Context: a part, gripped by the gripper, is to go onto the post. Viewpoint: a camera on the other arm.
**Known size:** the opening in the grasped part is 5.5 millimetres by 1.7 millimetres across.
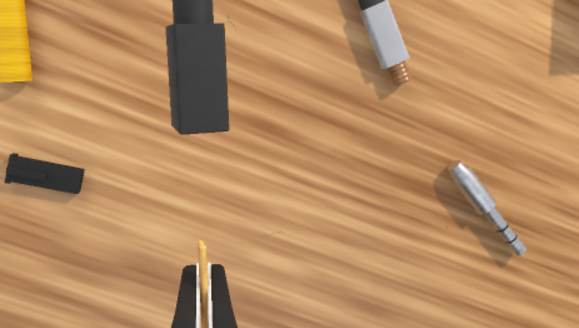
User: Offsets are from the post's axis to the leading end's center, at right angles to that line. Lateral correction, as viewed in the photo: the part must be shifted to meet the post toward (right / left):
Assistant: Left
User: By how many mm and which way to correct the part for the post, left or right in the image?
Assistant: 1 mm left
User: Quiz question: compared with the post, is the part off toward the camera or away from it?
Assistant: Toward it
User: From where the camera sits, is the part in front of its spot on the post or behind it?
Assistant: in front
